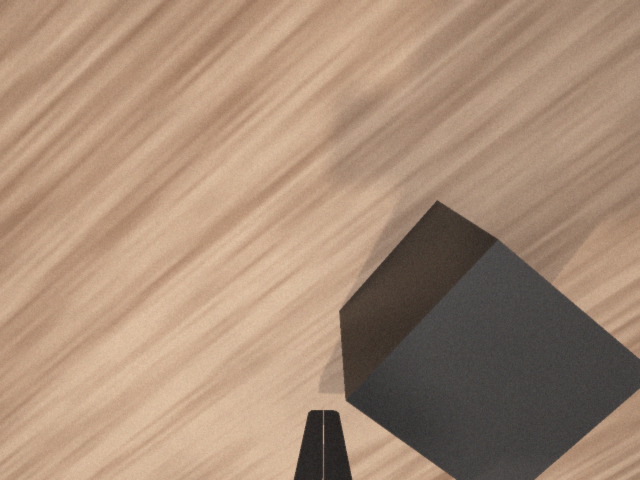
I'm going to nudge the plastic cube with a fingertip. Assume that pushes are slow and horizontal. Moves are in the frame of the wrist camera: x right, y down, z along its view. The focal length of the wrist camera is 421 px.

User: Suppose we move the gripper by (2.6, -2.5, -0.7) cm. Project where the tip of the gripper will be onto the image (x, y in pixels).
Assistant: (413, 337)

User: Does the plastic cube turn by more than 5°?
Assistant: No.
